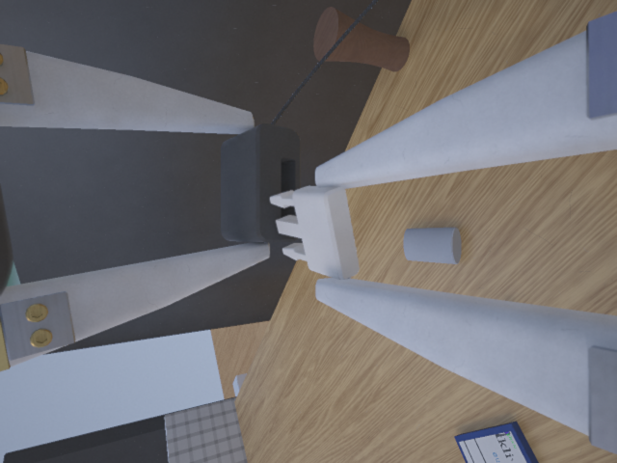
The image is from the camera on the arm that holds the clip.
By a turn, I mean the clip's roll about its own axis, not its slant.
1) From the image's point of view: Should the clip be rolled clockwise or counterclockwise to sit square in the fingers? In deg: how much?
Clockwise, 20°
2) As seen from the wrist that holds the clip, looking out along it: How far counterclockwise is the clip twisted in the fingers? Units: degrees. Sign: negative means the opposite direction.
+20
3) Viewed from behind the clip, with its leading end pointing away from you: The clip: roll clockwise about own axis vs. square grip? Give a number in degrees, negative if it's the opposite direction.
-20
